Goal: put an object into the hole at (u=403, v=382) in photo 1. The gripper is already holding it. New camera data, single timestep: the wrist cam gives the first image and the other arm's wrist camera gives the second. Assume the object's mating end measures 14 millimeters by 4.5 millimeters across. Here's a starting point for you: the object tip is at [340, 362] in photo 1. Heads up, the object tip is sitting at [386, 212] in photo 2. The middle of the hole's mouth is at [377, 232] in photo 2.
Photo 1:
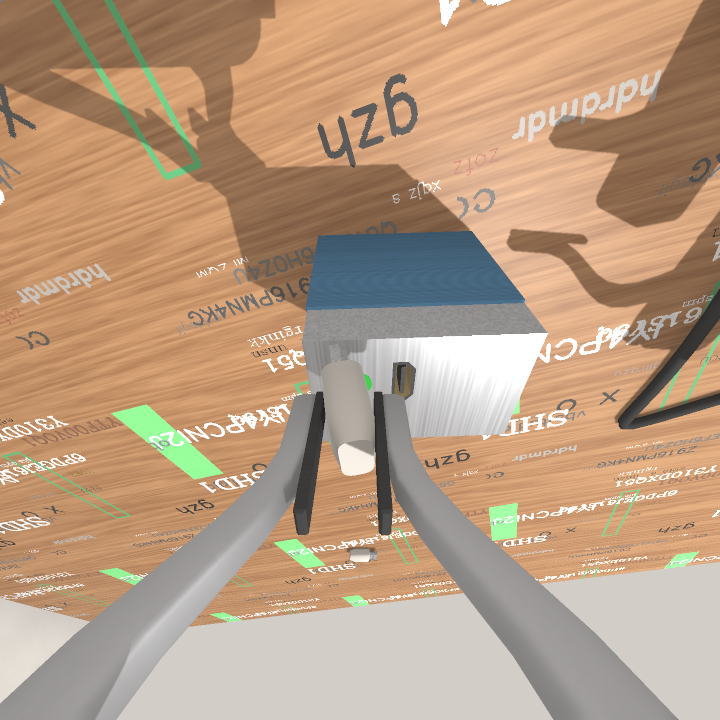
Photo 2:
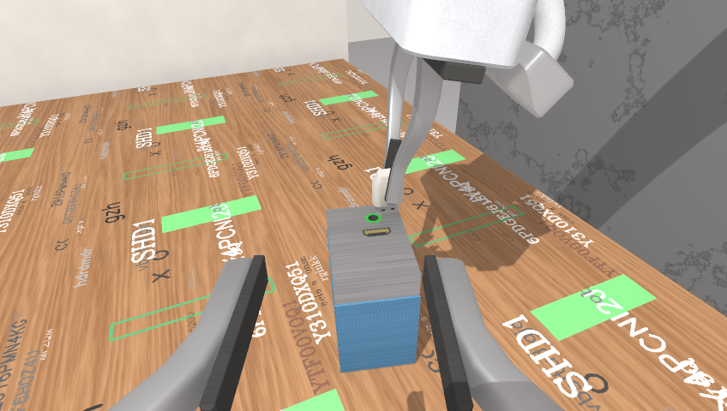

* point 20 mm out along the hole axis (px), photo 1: [413, 438]
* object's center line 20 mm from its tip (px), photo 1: [349, 419]
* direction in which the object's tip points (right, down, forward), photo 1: [-0.17, -0.64, 0.75]
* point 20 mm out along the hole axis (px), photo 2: [376, 203]
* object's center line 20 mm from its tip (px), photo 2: [388, 186]
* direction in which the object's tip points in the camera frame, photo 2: [0.01, 0.74, 0.67]
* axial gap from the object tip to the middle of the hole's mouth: 0.4 mm
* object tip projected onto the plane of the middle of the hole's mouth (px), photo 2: [386, 212]
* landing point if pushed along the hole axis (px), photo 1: [340, 361]
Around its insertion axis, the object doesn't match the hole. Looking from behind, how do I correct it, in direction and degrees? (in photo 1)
Clockwise by 3°
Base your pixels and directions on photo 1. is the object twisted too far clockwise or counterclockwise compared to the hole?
counterclockwise
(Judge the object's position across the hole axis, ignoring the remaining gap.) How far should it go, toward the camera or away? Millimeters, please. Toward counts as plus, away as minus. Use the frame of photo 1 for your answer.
-10.2 mm
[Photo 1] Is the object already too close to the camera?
Yes
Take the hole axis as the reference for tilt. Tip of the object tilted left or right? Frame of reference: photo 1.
Left
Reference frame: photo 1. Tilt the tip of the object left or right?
Right
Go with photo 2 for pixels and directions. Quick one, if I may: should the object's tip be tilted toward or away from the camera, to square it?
Toward
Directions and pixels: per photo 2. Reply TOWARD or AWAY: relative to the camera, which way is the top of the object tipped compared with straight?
TOWARD
